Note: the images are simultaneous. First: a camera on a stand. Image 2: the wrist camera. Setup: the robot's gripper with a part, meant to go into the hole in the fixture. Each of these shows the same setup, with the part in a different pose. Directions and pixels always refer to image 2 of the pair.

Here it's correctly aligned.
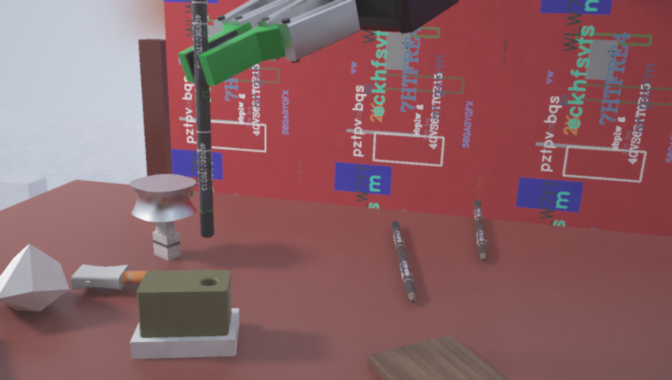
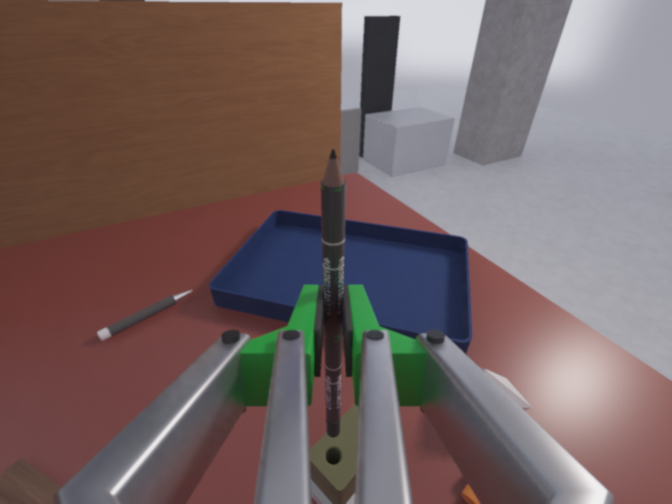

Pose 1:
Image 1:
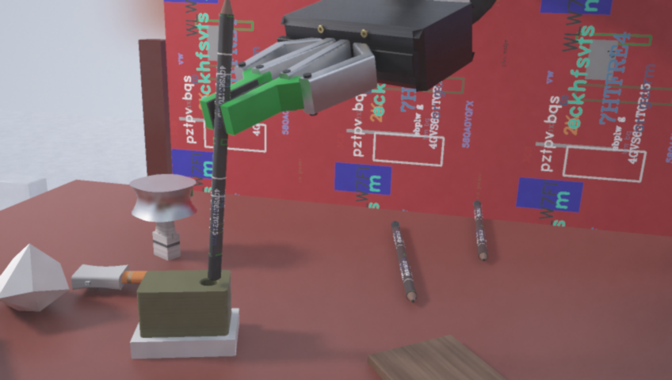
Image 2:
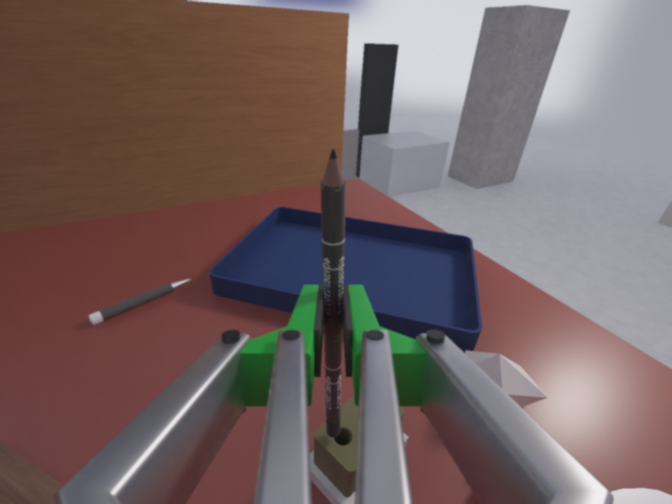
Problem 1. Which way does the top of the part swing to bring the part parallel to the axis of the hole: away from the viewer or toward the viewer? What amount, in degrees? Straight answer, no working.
4° away

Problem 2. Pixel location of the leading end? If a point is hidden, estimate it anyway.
[333, 431]

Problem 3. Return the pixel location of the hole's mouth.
[342, 436]

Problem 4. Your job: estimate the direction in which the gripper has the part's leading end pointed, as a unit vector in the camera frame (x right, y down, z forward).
[0.00, 0.81, 0.59]

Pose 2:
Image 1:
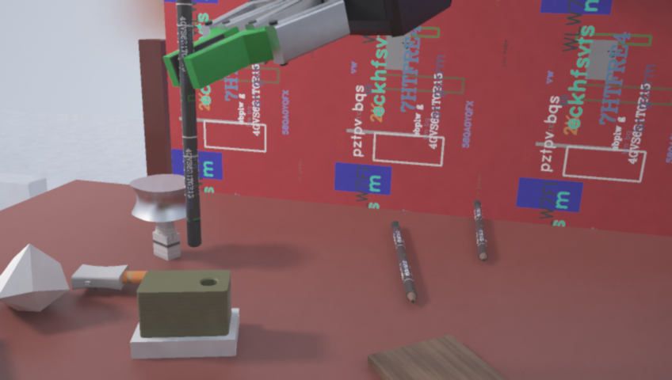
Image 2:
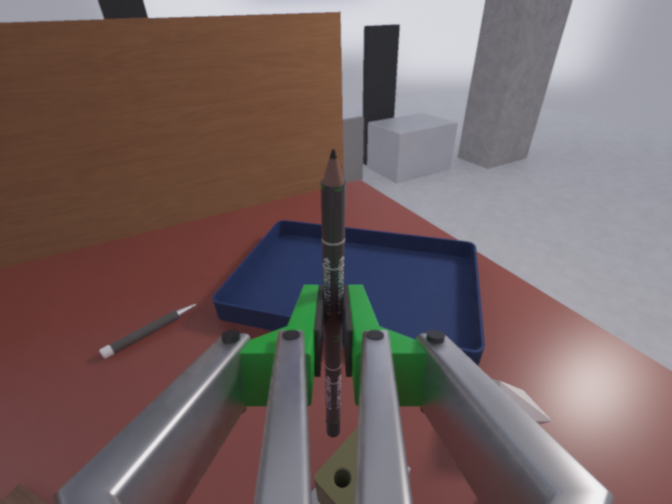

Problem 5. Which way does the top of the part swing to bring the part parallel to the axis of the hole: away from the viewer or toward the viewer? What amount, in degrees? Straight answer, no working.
1° away

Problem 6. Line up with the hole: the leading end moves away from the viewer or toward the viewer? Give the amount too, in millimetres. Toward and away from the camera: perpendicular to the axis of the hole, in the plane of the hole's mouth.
11.6 mm toward

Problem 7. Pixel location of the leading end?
[333, 431]

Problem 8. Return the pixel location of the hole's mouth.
[342, 477]

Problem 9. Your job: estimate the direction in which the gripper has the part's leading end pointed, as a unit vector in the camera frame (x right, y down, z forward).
[0.00, 0.81, 0.59]

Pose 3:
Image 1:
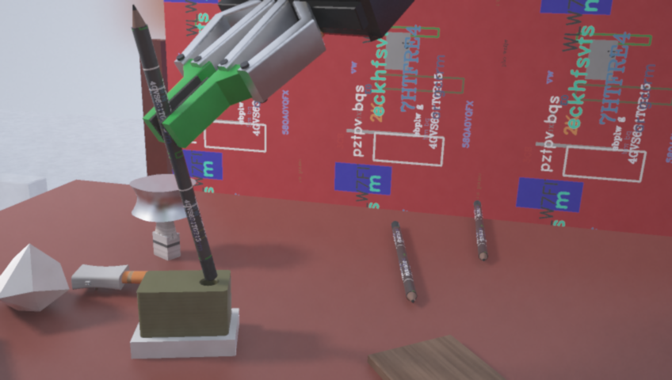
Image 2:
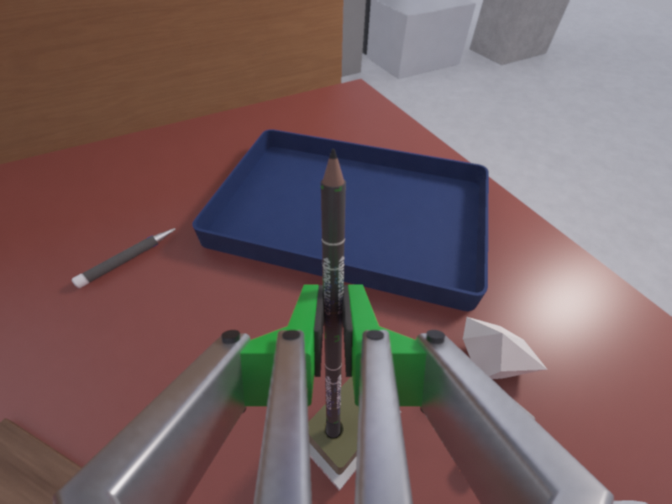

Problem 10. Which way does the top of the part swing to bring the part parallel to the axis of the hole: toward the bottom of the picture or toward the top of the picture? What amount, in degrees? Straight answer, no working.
15° down

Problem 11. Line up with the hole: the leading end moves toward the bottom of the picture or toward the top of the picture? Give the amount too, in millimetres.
1.6 mm up

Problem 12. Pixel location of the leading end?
[333, 431]

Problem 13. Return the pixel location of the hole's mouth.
[333, 428]

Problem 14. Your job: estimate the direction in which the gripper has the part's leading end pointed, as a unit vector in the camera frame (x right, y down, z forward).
[0.00, 0.81, 0.59]

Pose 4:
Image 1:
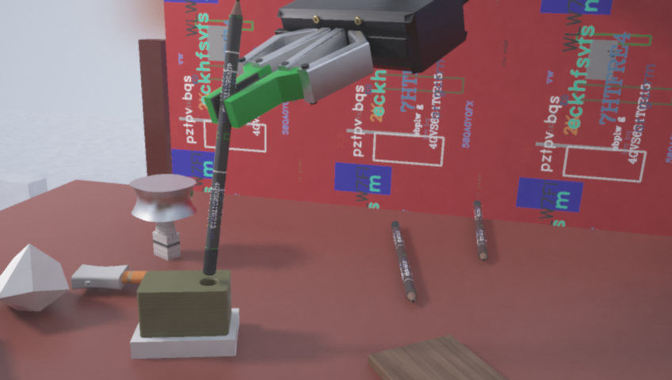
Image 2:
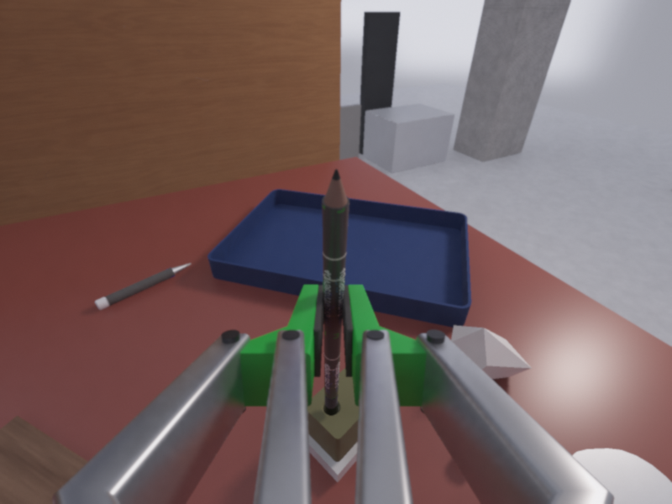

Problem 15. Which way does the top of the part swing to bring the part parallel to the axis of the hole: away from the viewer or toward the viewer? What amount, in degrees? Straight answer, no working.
10° away

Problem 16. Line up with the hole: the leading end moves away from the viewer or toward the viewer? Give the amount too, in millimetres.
0.1 mm away

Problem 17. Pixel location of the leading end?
[331, 402]

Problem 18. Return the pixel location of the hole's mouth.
[331, 407]

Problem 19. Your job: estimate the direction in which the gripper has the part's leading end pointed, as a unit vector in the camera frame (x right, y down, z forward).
[-0.01, 0.69, 0.72]
